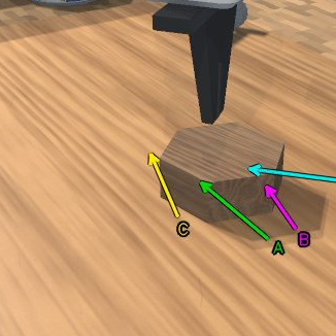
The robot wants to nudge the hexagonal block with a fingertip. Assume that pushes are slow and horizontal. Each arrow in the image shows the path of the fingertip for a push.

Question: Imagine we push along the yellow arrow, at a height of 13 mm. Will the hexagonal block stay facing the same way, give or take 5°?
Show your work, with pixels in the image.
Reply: The push goes from [177, 215] to [151, 154].
In the image, it goes mostly up.
The center of mass is at [223, 169].
The push's line passes left of the center of mass.
Pushing up, left of the center of mass, turns it clockwise.
Answer: No
